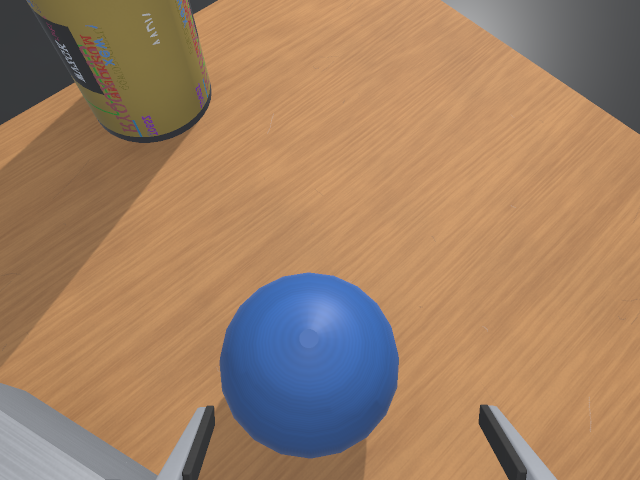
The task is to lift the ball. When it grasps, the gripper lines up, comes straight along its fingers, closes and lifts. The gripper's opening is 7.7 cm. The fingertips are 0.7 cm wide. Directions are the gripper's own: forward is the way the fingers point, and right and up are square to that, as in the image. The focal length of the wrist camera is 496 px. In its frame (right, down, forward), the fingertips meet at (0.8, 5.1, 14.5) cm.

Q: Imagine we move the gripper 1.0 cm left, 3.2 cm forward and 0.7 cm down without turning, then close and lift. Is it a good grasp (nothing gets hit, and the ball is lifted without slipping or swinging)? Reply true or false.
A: true

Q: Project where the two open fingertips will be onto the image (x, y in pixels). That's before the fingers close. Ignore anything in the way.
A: (205, 380) and (421, 379)

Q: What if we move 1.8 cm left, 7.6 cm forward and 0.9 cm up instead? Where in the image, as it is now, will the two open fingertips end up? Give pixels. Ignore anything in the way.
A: (206, 294) and (383, 294)

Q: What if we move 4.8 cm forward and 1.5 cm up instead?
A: (237, 306) and (440, 305)

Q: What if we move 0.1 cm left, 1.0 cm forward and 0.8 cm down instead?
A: (218, 419) and (463, 418)

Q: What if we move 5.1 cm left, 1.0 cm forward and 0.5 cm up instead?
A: (54, 383) and (305, 382)
